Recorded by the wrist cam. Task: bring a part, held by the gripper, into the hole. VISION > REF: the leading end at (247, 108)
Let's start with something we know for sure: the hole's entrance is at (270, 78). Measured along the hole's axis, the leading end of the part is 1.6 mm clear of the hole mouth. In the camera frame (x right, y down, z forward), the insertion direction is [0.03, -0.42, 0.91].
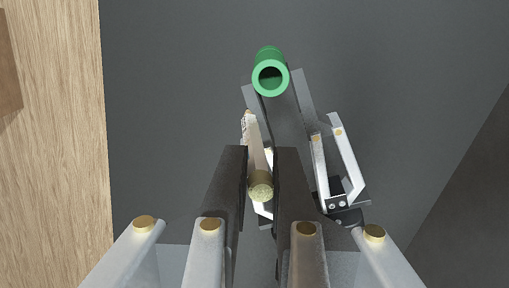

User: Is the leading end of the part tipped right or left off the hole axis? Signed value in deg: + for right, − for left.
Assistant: -6
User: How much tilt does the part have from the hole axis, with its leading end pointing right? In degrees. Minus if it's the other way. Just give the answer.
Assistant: -6
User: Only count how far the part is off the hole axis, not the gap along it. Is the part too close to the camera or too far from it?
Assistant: Too far
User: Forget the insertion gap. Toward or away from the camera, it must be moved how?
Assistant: Toward the camera
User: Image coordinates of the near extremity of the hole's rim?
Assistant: (271, 66)
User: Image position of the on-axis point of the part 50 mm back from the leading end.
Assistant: (253, 145)
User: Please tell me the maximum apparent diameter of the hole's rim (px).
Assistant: 24 px
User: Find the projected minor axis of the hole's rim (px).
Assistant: 24 px
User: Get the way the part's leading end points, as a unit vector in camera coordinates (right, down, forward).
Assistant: [-0.08, -0.42, 0.90]
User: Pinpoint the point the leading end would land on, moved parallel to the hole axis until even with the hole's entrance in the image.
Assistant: (247, 107)
